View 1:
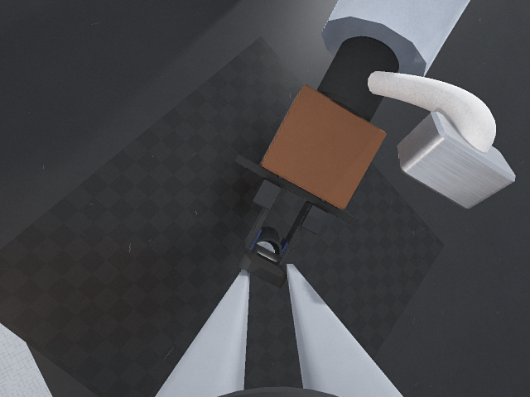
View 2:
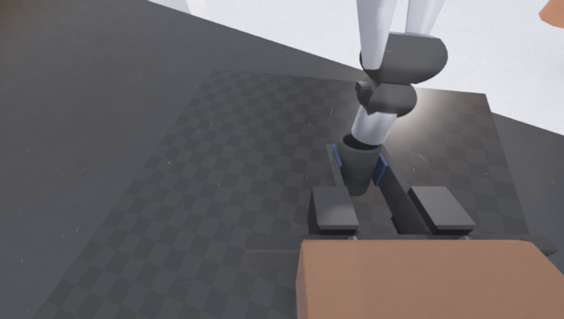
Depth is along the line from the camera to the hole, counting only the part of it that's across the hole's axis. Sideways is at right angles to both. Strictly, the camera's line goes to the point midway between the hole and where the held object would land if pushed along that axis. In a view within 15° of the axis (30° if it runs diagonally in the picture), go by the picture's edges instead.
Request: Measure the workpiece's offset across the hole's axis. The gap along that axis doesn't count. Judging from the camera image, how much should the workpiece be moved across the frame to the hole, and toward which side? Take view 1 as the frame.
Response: 3 mm toward the right
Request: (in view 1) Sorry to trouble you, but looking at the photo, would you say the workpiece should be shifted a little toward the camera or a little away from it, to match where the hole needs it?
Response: away
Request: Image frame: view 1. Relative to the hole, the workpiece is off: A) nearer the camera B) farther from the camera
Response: A
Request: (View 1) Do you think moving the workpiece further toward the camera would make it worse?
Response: Yes
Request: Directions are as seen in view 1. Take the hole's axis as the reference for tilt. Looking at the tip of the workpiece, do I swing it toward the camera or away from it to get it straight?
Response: Toward
